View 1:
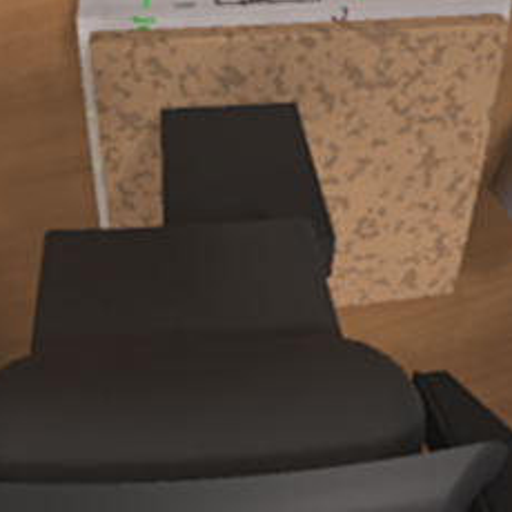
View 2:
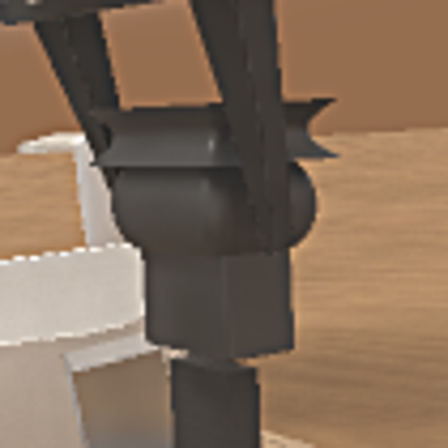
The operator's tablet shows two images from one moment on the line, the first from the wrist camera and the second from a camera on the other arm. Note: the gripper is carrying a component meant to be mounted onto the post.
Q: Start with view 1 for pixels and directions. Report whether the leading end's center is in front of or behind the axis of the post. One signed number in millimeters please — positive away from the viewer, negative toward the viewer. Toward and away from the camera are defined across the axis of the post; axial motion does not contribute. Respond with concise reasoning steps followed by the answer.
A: View 1: leading end at [180, 273], post at [250, 264]
View 2: leading end at [218, 346], post at [212, 363]
Let g be the gap along the axis, d the offset away from view 1's camera, and s the offset to the right in view 1
s ≈ -9.6 mm
In view 1 it looks -0.1 mm out along the axis: 0.7 g + 0.71 d + 0.04 s = -0.1
In view 2 it looks 3.5 mm out along the axis: 0.98 g + 0.13 d + 0.17 s = 3.5
Solving: g = 6.0 mm, d = -5.5 mm
Final answer: -5.5
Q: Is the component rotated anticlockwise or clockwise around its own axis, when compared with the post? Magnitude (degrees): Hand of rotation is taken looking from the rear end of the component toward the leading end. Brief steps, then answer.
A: Across its leading end, its midline runs from [51, 277] to [307, 265]
Matched to the post, that would run from [52, 278] to [307, 264]
So it's rolled about 1° clockwise
Final answer: clockwise, 1°
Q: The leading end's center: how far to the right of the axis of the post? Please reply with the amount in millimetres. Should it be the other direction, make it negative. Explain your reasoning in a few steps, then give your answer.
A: Leading end at [180, 273], post at [250, 264]
Gap along the axis ≈ 6.0 mm
Pushed straight on, it lands at [178, 243]
Its miss has a component of 69.0 px to the left
Scale that way ≈ 7.18 px/mm
Offset = 69.0 / 7.18 = 9.6 mm
Final answer: -9.6
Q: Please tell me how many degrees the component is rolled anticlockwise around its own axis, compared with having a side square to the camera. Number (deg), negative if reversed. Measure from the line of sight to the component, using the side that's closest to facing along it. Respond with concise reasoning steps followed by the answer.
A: Across its leading end, its midline runs from [51, 277] to [307, 265]
Square to the camera, that would run from [52, 278] to [307, 263]
So it's rolled about 1° clockwise
Final answer: -1
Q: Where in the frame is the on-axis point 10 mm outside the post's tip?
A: [257, 315]
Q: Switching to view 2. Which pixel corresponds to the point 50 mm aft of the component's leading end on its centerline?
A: [207, 119]
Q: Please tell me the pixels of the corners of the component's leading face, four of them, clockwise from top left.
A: [144, 343], [209, 331], [297, 349], [229, 363]
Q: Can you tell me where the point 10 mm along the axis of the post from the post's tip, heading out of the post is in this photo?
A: [210, 320]
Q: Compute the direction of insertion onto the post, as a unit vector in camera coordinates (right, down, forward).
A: [0.04, 1.00, 0.08]
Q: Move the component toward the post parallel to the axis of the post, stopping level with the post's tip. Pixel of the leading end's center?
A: [219, 373]
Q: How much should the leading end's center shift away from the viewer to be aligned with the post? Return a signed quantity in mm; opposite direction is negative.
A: +11.0
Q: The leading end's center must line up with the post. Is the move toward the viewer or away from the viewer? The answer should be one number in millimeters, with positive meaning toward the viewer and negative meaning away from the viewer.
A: -11.0
